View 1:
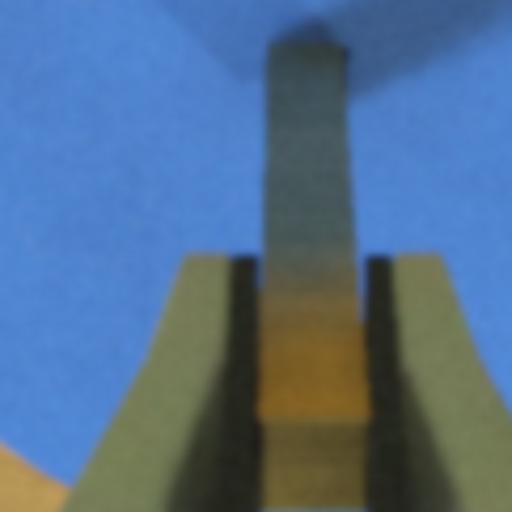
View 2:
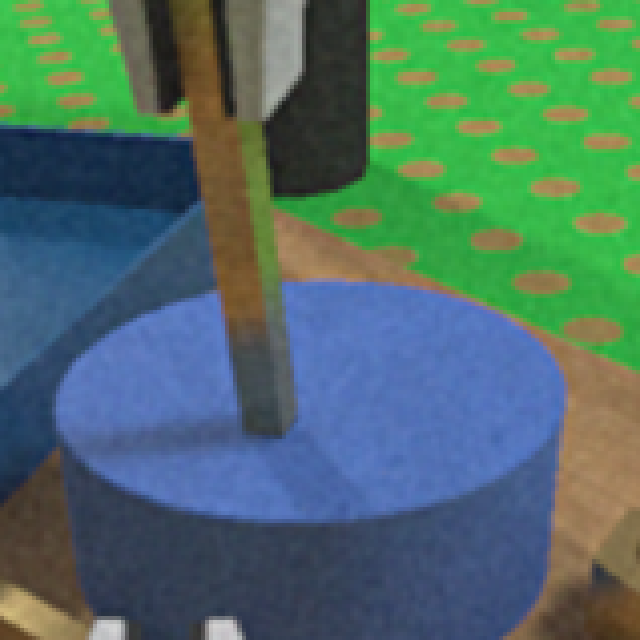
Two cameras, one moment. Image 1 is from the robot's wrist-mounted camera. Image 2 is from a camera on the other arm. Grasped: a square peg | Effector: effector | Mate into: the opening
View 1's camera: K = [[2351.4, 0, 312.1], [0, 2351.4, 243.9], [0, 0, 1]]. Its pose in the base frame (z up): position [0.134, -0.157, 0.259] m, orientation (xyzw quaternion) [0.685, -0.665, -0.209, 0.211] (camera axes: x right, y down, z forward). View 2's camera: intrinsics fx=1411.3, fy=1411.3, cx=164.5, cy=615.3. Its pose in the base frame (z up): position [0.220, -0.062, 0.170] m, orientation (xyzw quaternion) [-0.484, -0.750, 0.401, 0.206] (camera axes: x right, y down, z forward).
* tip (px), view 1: (304, 77)
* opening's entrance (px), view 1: (309, 79)
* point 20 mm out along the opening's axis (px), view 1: (308, 180)
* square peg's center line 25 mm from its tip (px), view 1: (306, 164)
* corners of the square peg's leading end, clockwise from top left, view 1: (265, 41), (342, 41), (341, 112), (266, 113)
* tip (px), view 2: (270, 422)
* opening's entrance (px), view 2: (269, 424)
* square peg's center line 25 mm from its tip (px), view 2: (254, 311)
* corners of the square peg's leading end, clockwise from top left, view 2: (258, 406), (298, 411), (283, 439), (242, 433)
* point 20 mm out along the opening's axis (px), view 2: (265, 326)
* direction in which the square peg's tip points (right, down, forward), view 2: [0.17, 0.68, 0.71]
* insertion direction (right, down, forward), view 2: [0.08, 0.80, 0.59]
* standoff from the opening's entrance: 1 mm
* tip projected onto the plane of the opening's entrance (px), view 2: (271, 426)
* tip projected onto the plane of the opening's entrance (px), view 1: (304, 73)
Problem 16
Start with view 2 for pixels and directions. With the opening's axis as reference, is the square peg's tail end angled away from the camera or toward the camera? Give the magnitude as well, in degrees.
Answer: 10 degrees toward
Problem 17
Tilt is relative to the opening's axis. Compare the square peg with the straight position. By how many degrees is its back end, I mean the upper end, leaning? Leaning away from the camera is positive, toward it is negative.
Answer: -10°
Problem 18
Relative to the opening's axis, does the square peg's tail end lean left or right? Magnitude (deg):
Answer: 5 degrees left
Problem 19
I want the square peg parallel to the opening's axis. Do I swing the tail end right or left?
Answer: right
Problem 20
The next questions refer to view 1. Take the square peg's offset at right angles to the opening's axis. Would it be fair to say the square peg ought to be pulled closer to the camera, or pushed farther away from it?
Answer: pushed
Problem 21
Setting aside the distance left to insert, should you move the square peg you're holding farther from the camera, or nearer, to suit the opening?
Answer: Farther
